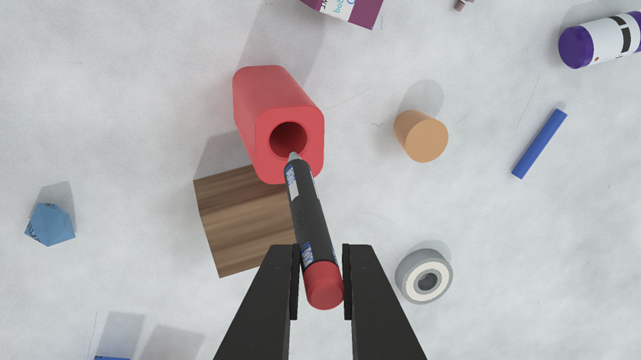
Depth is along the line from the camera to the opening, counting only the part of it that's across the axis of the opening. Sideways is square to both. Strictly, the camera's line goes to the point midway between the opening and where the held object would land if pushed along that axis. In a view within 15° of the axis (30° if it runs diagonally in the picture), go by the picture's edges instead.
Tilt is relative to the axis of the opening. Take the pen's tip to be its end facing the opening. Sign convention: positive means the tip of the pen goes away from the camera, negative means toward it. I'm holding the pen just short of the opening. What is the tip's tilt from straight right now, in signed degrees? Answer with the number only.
4
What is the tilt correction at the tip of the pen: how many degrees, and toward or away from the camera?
4° toward the camera
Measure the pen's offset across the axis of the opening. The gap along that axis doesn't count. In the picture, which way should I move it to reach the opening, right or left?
right
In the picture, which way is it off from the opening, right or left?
left
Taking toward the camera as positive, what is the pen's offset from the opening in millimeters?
8.6 mm
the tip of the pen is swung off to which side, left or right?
right
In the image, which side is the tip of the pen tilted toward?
Right
